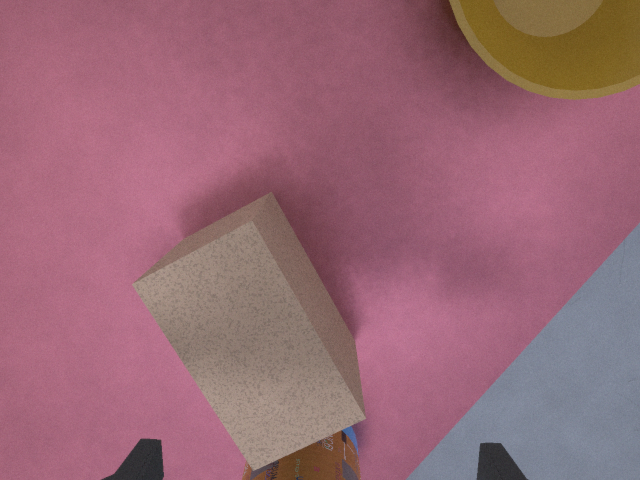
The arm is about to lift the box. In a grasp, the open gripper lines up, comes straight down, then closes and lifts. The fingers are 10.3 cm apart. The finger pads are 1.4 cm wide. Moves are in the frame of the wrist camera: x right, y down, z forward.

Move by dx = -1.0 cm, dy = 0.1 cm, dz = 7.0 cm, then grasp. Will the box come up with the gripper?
No.

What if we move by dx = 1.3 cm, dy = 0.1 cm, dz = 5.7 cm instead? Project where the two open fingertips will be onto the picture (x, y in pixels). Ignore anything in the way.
(233, 405) and (467, 407)

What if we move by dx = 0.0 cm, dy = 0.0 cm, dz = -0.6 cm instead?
(156, 466) and (484, 470)
